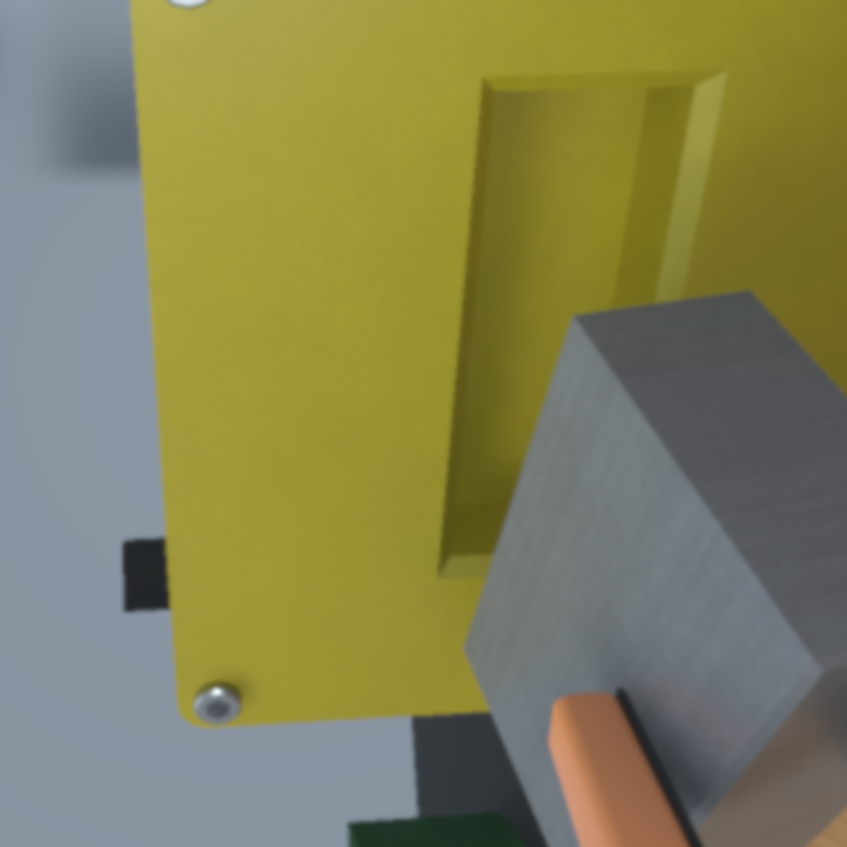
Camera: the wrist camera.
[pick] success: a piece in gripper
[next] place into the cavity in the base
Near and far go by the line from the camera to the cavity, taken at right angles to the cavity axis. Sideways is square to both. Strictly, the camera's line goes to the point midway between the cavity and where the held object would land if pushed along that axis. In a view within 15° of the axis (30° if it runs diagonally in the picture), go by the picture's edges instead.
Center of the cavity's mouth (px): x=564, y=355
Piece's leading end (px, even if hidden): x=581, y=492
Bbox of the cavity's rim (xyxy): [453, 90, 704, 566]
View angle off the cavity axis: 34°
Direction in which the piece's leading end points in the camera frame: [-0.24, -0.68, 0.69]
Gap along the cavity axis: 9 mm
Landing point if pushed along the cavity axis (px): x=555, y=448
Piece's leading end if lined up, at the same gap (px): x=593, y=395
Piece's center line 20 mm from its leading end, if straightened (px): x=654, y=614
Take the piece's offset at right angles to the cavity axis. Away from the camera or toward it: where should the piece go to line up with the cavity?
Toward it
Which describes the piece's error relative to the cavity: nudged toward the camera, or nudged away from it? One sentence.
It's nudged away from the camera.
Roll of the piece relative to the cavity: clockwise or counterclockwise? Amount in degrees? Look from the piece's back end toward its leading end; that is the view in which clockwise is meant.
0°
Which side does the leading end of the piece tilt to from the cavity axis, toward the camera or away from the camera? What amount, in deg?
Toward, 19°
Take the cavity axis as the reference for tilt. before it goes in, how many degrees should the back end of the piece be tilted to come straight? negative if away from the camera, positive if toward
+19°
